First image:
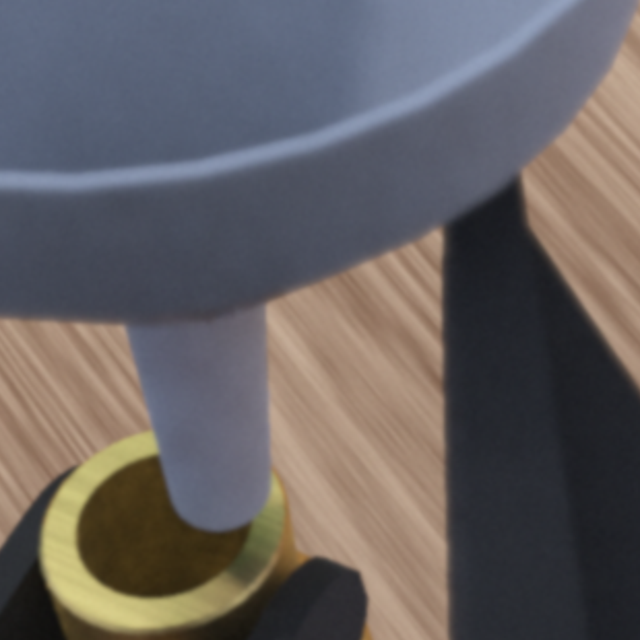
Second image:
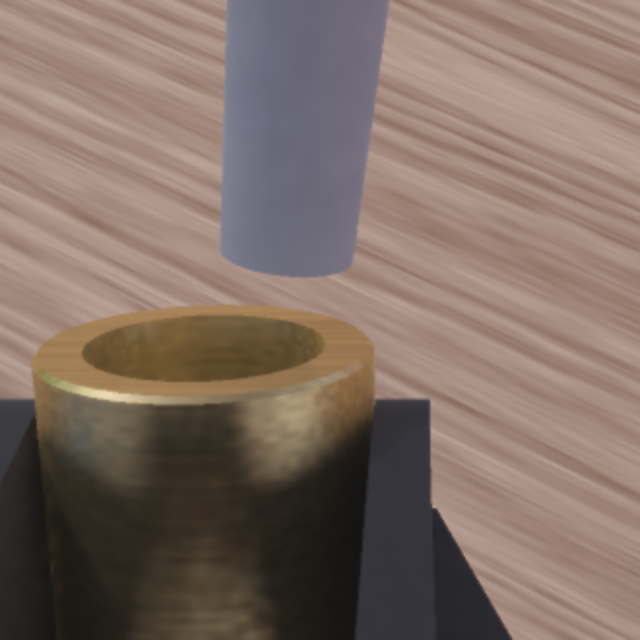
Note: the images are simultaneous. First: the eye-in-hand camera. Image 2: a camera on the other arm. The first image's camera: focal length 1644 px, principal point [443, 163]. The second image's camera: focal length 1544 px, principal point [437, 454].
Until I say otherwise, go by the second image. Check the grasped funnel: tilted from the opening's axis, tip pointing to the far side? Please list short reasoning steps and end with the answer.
If it were straight, the grasped funnel would be seen about 77° from end-on
It's seen about 72° from end-on
Its rear end leans 77 - 72 = 5° to the near side, so its tip points to the far side
Answer: yes
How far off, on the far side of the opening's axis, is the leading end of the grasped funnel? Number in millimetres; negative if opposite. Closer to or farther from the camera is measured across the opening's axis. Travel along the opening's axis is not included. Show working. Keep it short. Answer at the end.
The second image: tip at [286, 254], opening at [204, 346]
The first image: tip at [221, 485], opening at [164, 522]
Let g be the gap along the axis, d the offset away from the second image's camera, and s the offset to the right in the second image
s ≈ 6.0 mm
In the second image it looks 6.2 mm out along the axis: 0.96 g + 0.27 d - 0.01 s = 6.2
In the first image it looks 5.8 mm across the axis (right is positive): 0.61 d + 0.79 s = 5.8
Solving: g = 6.0 mm, d = 1.7 mm
Answer: 1.7
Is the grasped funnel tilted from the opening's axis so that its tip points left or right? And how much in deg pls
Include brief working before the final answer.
Tip at [286, 254]
10 mm back along its center line: [298, 114]
If it were straight, that would be at [281, 110]
The difference has a component of 16.0 px right
At about 14.72 px/mm, that's 16.0 / 14.72 = 1.1 mm
Its rear end leans asin(1.1 / 10) = 6° that way, so its tip points left
Answer: 6° left
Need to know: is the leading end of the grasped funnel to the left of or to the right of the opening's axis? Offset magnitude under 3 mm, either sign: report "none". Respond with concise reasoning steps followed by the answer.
Tip at [286, 254], opening at [204, 346]
Gap along the axis ≈ 6.0 mm
Pushed straight in, it lands at [289, 336]
Its miss has a component of 85.0 px right
Scale that way ≈ 14.14 px/mm
Offset = 85.0 / 14.14 = 6.0 mm
Answer: right
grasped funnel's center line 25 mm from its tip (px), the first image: [198, 333]
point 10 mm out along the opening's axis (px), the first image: [147, 457]
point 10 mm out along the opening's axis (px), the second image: [197, 204]
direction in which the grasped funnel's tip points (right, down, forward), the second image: [-0.12, 0.90, 0.42]
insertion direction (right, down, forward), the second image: [0.00, 0.94, 0.34]
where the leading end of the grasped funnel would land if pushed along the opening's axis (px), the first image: [229, 523]
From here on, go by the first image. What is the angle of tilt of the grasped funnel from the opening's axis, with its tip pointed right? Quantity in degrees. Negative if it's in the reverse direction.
-2
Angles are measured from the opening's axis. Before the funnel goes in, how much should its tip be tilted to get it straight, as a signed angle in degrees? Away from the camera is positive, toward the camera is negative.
-9°
